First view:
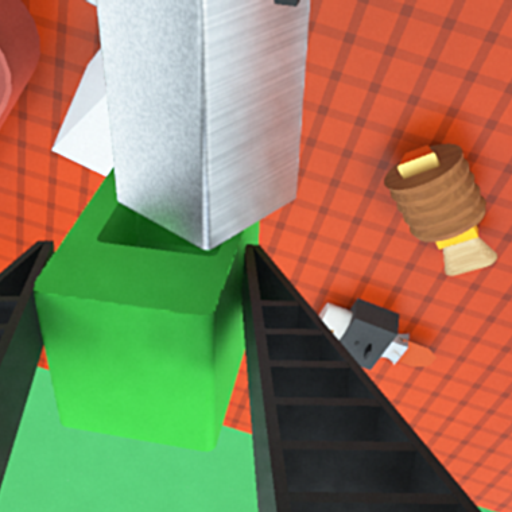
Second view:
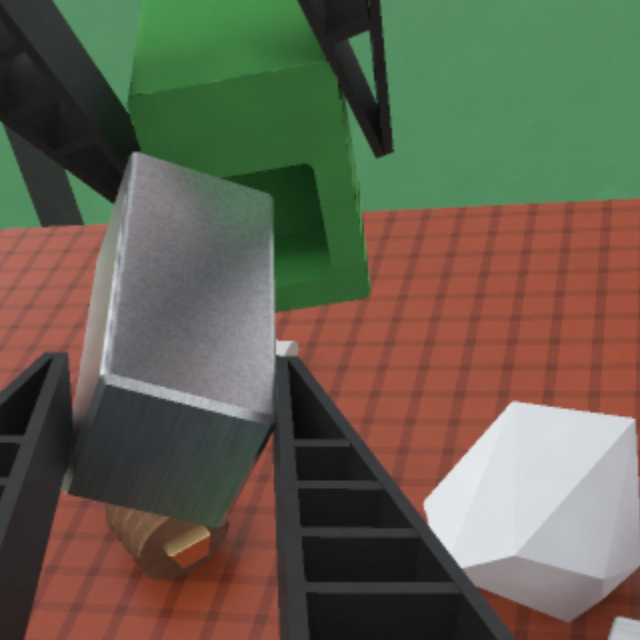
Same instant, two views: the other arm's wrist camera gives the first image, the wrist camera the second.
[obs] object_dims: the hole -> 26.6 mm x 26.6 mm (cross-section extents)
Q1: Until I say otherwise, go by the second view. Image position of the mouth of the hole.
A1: [255, 233]
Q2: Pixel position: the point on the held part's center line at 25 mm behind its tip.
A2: [176, 317]
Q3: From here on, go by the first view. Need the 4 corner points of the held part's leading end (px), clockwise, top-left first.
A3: [122, 203], [206, 161], [291, 201], [207, 251]
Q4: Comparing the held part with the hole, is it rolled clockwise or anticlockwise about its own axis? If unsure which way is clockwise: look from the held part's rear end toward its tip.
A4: clockwise
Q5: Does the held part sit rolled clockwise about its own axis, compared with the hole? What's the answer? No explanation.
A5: yes
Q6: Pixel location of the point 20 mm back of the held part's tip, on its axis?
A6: [205, 106]
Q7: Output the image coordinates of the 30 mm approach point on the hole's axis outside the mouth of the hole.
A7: [164, 85]
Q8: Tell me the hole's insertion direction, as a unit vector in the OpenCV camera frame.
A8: [0.01, 0.76, 0.65]
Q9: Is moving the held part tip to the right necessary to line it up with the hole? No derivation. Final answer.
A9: no
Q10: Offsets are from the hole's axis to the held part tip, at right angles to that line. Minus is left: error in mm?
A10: 7.5 mm
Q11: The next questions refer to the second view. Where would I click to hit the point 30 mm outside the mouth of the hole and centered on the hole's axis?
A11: [256, 333]
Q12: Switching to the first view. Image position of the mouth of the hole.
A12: [171, 215]
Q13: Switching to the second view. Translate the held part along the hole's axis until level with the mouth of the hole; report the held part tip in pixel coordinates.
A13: [185, 192]
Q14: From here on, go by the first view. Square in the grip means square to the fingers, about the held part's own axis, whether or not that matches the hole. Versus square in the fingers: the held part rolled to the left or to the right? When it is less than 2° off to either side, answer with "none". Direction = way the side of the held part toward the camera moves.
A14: left
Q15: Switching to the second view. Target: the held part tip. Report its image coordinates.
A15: [182, 229]
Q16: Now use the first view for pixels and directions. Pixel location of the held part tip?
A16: [206, 202]
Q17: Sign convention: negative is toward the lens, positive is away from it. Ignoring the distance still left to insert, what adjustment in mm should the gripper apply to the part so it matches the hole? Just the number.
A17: 14.0
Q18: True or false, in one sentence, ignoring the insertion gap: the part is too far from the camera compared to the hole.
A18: False, it is not too far from the camera.
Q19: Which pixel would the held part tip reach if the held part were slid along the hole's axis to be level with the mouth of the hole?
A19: [207, 251]
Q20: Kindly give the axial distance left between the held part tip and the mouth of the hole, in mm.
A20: 11.7
